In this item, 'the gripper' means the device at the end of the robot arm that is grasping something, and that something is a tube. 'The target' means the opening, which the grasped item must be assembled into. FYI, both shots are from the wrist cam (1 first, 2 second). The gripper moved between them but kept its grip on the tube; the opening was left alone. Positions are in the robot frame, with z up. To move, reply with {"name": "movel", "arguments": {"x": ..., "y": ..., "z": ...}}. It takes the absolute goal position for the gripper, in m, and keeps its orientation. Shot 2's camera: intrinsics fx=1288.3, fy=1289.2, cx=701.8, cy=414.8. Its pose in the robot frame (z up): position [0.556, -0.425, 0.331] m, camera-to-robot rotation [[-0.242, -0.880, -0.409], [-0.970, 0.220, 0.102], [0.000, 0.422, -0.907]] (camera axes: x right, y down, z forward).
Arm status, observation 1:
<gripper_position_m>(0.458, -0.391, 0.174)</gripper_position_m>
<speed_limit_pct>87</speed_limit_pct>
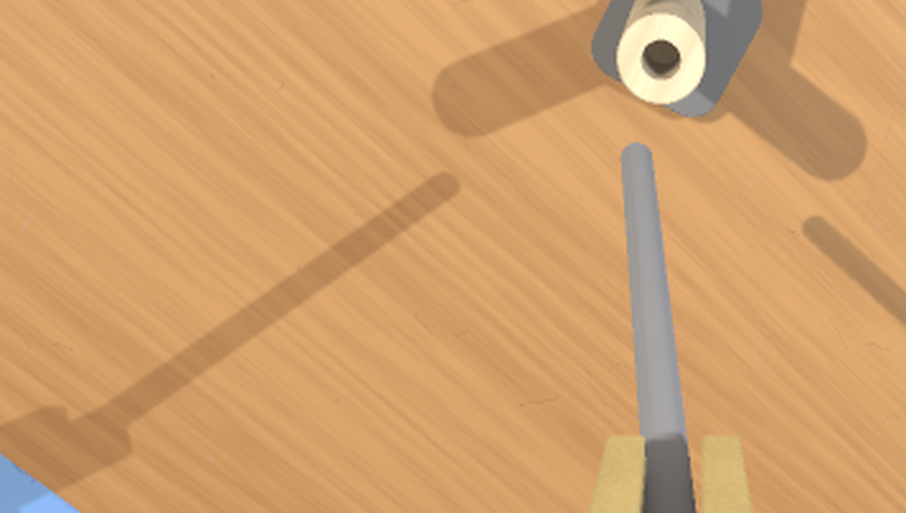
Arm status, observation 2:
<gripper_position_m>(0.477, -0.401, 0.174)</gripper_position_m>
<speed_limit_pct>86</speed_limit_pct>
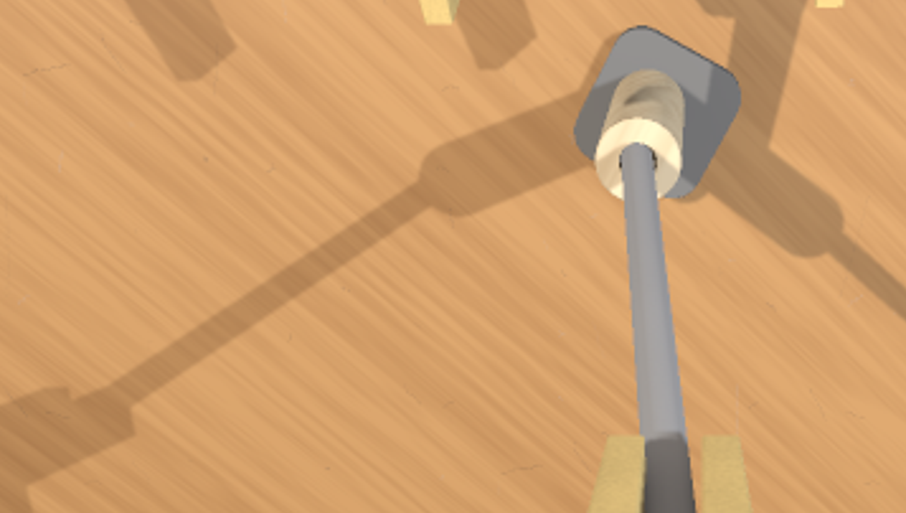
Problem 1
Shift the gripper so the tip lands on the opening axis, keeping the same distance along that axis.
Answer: {"name": "movel", "arguments": {"x": 0.476, "y": -0.401, "z": 0.174}}

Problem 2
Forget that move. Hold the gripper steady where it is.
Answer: {"name": "movel", "arguments": {"x": 0.477, "y": -0.401, "z": 0.174}}

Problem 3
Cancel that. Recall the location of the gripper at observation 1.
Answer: (0.458, -0.391, 0.174)
